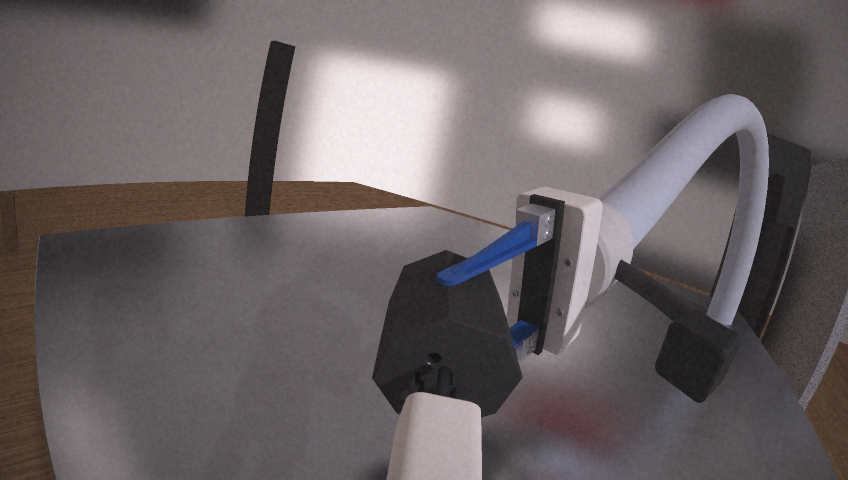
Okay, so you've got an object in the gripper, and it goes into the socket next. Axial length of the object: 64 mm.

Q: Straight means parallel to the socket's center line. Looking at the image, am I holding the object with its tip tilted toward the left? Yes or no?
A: No
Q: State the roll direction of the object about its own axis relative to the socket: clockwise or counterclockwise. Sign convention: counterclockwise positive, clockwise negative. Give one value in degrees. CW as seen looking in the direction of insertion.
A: -14.9
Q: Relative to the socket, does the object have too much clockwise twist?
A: Yes.
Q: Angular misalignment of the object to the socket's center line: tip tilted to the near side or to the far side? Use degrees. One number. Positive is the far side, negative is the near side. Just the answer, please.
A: -3.9
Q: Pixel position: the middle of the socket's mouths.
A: [433, 370]
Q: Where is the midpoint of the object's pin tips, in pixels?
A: [440, 379]
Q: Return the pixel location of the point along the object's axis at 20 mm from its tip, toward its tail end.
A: [436, 420]
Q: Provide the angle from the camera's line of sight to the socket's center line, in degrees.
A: 42.0
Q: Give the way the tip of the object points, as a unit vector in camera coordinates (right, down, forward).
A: [0.09, -0.43, 0.90]
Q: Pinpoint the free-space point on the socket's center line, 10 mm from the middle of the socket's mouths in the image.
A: [432, 387]
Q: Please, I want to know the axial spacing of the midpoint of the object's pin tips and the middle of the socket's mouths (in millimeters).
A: 5
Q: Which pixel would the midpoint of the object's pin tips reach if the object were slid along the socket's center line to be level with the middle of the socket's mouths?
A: [440, 371]
